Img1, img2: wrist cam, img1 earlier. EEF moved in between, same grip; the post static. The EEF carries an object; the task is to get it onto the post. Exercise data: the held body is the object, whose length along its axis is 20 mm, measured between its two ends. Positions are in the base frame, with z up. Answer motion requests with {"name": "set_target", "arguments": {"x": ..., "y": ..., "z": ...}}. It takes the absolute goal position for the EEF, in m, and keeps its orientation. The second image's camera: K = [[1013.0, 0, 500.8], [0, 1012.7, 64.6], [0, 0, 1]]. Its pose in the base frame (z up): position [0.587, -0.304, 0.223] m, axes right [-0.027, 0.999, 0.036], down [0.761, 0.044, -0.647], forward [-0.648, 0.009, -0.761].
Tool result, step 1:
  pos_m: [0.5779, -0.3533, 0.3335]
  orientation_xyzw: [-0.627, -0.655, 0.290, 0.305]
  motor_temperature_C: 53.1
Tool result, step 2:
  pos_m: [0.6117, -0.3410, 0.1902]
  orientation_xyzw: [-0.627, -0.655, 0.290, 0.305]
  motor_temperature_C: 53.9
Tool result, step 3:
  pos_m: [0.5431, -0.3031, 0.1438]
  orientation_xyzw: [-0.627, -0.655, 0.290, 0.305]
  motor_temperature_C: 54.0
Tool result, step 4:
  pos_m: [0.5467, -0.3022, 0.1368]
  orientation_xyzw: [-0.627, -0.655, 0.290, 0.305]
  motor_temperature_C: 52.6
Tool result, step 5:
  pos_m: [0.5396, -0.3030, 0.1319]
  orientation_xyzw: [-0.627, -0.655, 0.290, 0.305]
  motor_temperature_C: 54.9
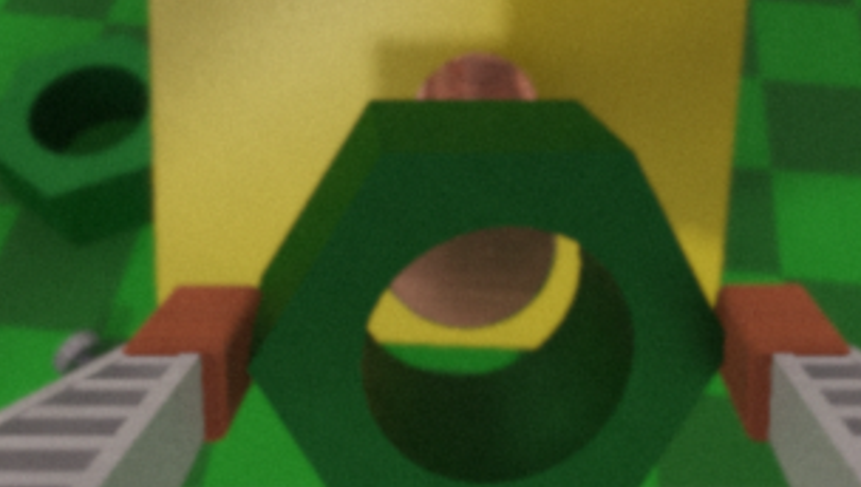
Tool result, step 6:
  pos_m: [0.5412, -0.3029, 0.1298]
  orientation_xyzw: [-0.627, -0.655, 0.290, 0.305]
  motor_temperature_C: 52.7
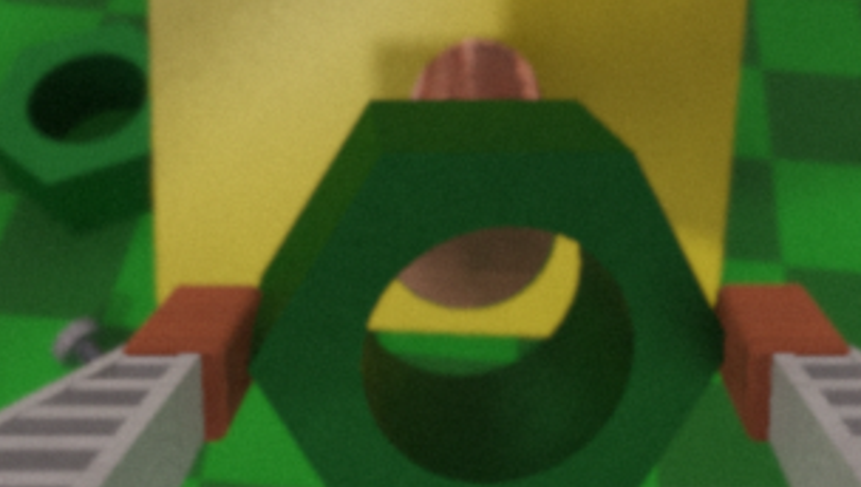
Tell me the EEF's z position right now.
0.1298 m

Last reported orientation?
[-0.627, -0.655, 0.290, 0.305]

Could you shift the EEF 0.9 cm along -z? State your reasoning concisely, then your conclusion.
Now at [0.5412, -0.3029, 0.1298]
Move by [0.0000, 0.0000, -0.0090]
x: 0.5412 + 0.0000 = 0.5412
y: -0.3029 + 0.0000 = -0.3029
z: 0.1298 - 0.0090 = 0.1208
Final answer: {"name": "set_target", "arguments": {"x": 0.5412, "y": -0.3029, "z": 0.1208}}

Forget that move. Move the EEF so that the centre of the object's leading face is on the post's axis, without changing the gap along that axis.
{"name": "set_target", "arguments": {"x": 0.5419, "y": -0.3035, "z": 0.1289}}
